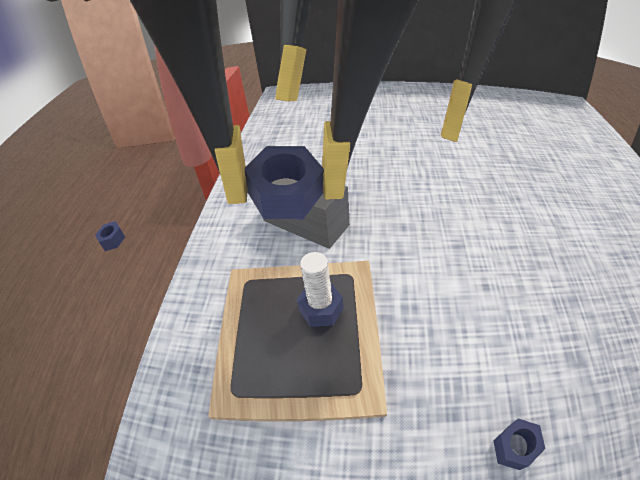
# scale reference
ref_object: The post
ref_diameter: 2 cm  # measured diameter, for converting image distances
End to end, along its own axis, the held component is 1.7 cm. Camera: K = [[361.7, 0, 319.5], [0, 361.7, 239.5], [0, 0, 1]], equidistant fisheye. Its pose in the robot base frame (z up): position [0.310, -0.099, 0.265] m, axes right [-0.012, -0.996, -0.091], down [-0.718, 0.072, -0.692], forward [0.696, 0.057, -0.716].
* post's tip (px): (313, 261)
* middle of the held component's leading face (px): (285, 193)
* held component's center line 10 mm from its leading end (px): (284, 179)
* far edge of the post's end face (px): (311, 252)
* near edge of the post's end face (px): (315, 271)
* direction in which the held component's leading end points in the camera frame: [-0.03, 0.57, 0.82]
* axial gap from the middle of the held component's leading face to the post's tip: 8.4 cm
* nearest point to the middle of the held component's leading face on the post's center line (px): (298, 161)
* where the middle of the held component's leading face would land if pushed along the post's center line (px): (305, 294)
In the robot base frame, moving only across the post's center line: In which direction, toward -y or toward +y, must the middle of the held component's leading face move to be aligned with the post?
-y
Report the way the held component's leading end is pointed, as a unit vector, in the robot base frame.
[0.16, 0.12, -0.98]
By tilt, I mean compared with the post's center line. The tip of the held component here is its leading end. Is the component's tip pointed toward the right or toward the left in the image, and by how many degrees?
Toward the left, 6°
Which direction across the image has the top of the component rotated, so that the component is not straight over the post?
Right
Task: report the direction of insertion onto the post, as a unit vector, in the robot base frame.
[0.00, 0.00, -1.00]
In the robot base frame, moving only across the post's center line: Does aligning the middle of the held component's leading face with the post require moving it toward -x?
no
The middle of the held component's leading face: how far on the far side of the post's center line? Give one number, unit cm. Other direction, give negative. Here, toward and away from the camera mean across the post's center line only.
-2.6
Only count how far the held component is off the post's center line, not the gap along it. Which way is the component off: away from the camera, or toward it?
toward
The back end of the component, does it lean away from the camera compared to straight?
No
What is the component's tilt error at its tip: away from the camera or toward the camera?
The tip is off by 10° away from the camera.
